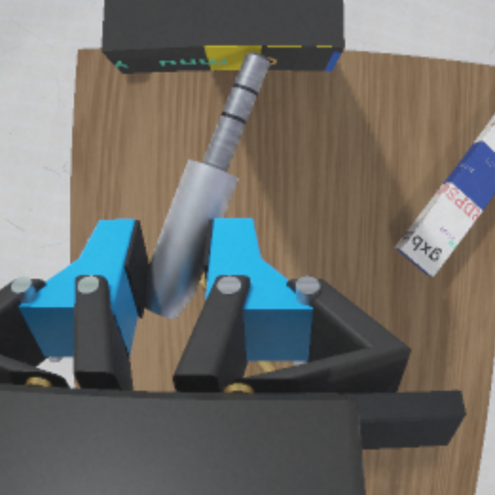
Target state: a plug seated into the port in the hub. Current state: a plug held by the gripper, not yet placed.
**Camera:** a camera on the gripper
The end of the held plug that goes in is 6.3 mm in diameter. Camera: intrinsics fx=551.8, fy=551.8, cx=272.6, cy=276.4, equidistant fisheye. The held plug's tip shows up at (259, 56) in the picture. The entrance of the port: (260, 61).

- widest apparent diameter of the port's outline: 26 px
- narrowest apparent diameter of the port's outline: 7 px
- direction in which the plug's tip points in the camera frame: [0.36, -0.93, -0.07]
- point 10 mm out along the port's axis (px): (259, 97)
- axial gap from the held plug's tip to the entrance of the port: 0.21 cm
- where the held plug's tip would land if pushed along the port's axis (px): (259, 48)
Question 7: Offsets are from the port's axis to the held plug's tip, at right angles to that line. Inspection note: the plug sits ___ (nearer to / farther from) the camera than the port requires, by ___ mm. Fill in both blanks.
Nearer to, 12.0 mm
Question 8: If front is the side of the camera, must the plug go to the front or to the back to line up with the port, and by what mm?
To the back, 12.0 mm.
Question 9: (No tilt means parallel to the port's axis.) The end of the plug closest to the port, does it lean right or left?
It leans right.
